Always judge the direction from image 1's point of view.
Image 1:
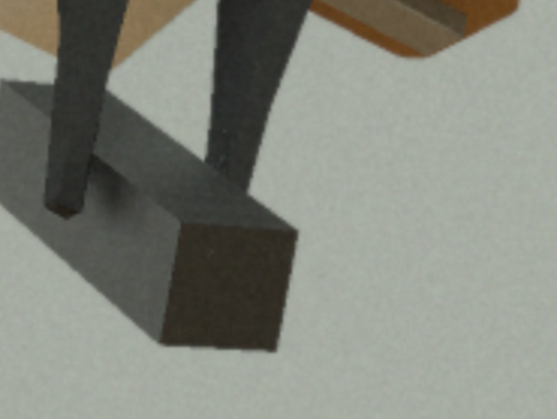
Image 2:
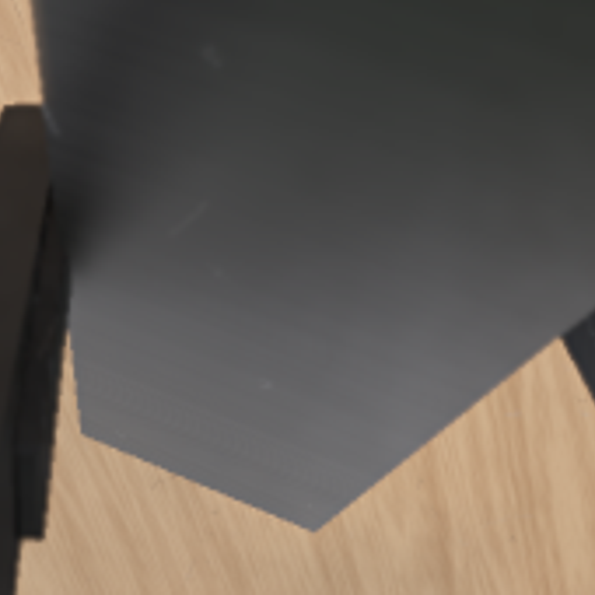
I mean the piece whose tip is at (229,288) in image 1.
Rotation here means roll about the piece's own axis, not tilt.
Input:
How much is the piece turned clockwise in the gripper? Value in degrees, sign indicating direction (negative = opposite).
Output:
-19.5
